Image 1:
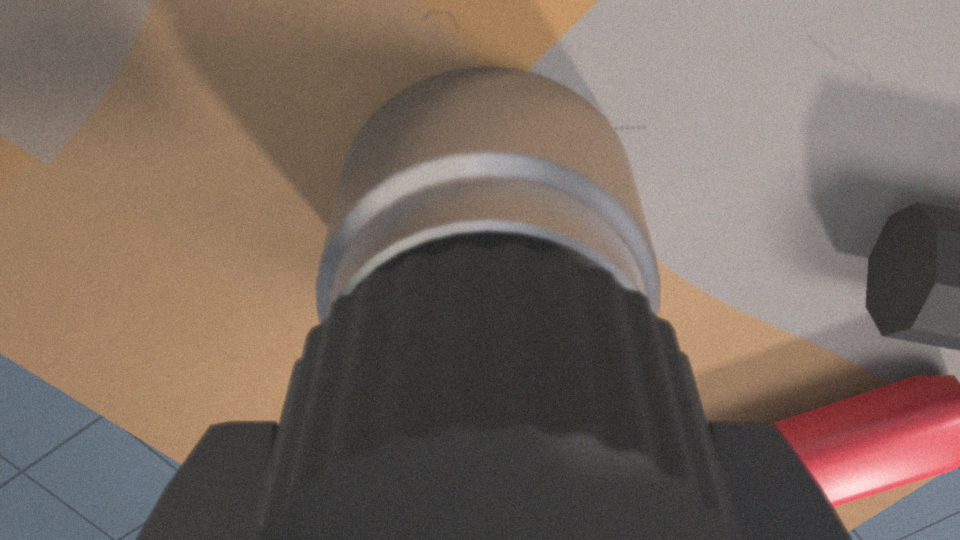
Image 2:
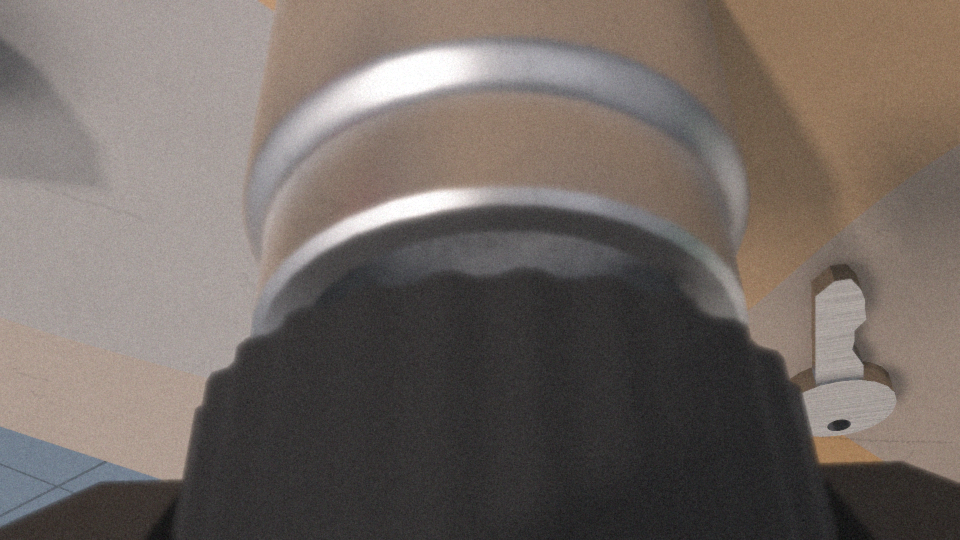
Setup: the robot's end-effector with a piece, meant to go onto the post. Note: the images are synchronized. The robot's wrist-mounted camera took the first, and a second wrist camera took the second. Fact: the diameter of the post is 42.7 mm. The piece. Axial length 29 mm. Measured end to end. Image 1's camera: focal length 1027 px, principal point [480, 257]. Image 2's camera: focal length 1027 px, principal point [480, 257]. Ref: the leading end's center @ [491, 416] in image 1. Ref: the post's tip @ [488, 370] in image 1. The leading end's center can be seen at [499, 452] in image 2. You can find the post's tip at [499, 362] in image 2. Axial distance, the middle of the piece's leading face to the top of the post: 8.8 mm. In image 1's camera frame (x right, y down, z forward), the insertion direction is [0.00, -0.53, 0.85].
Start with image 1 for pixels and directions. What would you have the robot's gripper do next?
It's lined up and straight, so slide it straight on.
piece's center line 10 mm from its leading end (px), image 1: [492, 475]
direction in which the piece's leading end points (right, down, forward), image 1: [0.00, -0.53, 0.85]
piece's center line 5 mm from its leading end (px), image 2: [500, 510]
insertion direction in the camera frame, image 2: [-0.01, -0.78, 0.63]
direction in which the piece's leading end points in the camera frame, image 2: [-0.01, -0.78, 0.63]
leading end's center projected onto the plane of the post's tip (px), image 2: [496, 361]
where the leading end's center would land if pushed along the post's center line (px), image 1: [491, 370]
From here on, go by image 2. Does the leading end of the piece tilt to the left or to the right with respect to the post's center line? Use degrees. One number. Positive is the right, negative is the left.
0
